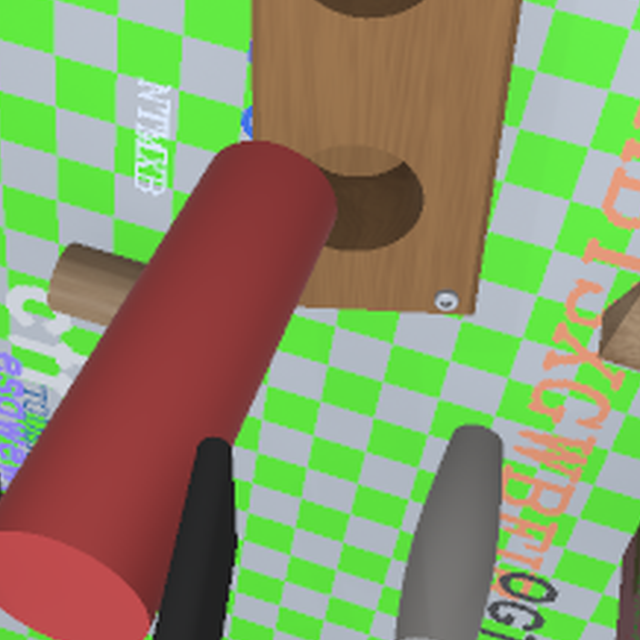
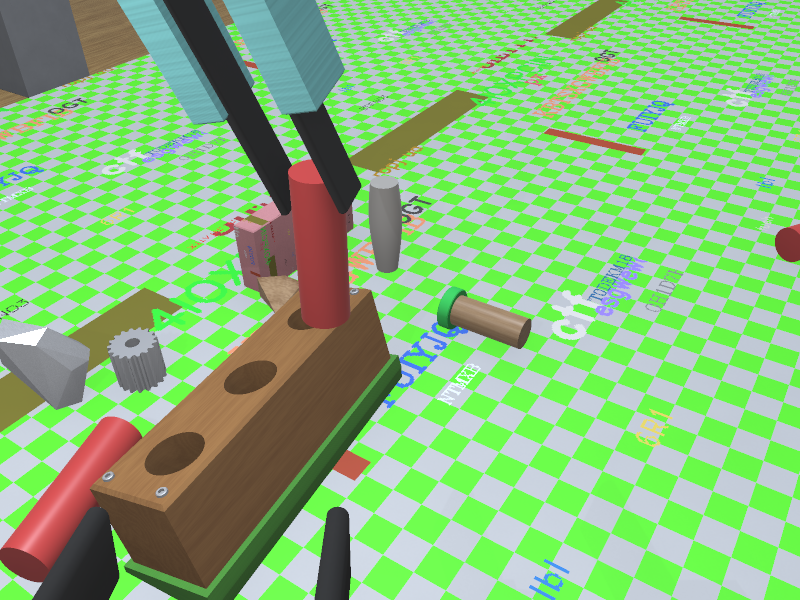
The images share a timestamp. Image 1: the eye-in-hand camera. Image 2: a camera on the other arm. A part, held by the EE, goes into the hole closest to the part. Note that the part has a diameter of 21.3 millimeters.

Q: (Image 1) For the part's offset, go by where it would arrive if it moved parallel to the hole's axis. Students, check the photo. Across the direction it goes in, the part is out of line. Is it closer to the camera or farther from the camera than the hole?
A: Closer
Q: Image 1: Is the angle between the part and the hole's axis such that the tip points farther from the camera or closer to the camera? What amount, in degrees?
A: Closer, 2 degrees
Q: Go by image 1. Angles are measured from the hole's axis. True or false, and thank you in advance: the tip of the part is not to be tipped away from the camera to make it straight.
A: False
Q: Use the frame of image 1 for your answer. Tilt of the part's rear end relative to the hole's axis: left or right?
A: Left
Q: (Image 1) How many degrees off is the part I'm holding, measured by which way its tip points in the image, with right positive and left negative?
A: 15°
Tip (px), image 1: [271, 195]
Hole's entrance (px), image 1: [353, 200]
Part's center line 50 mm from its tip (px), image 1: [131, 456]
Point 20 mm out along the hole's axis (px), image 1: [350, 289]
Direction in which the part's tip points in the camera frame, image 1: [0.26, -0.57, 0.78]
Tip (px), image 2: [326, 313]
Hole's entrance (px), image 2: [311, 315]
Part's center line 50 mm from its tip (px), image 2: [319, 213]
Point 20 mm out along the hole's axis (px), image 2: [298, 277]
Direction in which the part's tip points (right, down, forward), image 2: [-0.01, 0.81, 0.59]
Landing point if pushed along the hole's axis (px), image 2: [329, 323]
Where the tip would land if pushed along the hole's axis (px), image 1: [273, 174]
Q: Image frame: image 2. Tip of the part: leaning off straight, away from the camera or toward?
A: Away
